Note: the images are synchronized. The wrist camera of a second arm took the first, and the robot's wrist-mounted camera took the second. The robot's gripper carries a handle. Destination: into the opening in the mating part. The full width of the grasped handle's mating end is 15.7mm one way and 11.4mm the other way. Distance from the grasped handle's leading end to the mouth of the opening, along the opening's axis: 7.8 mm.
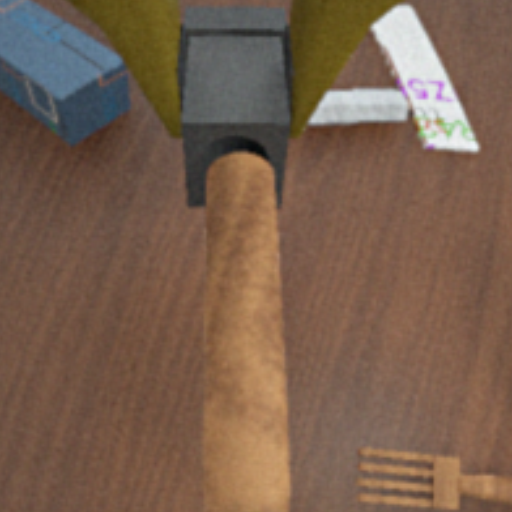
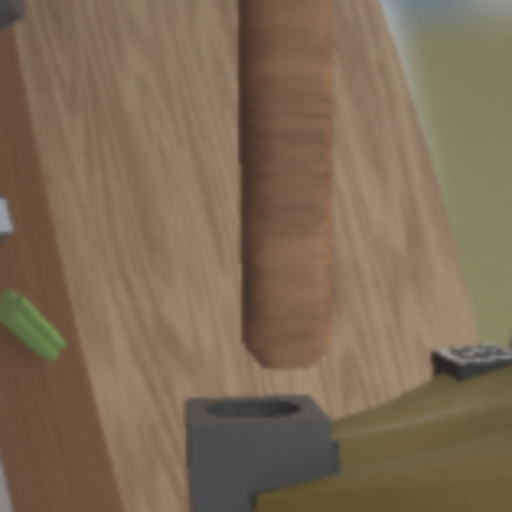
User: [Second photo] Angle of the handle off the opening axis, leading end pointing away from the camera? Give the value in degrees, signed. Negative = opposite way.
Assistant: 1
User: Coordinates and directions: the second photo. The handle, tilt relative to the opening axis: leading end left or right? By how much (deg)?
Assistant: right, 1°
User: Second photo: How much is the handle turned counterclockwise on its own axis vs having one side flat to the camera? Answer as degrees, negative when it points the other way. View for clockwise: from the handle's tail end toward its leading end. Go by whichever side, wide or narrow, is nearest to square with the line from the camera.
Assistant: 12
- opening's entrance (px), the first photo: (235, 167)
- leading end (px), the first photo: (240, 171)
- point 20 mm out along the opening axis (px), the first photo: (235, 238)
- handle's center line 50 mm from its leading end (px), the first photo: (245, 413)
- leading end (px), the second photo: (287, 365)
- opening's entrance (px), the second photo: (253, 408)
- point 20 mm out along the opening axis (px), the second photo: (253, 295)
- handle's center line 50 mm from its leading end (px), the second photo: (286, 75)
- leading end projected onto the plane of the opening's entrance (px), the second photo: (287, 408)
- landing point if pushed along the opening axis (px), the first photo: (239, 145)
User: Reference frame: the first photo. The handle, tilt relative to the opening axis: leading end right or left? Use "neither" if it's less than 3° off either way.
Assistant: neither
